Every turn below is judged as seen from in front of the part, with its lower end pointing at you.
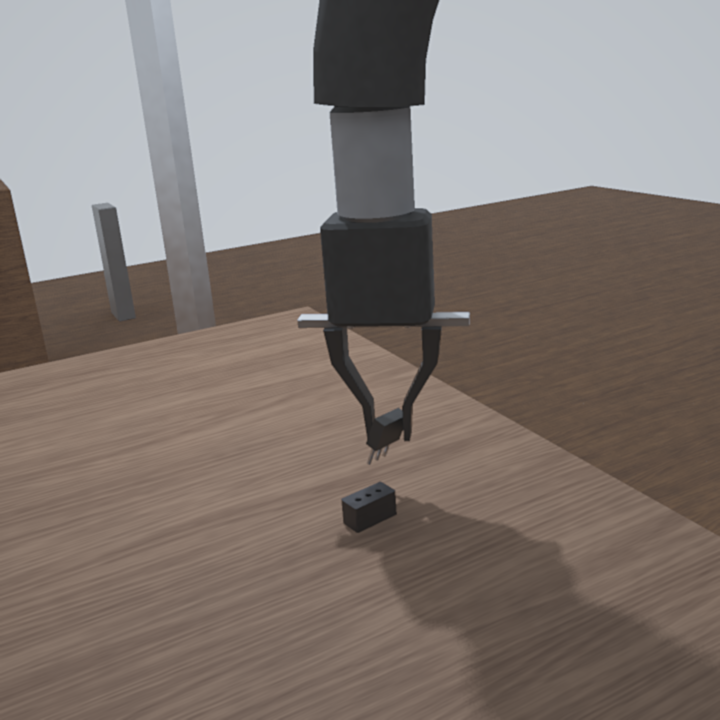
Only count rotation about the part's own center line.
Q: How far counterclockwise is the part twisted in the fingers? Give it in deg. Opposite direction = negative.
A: 33
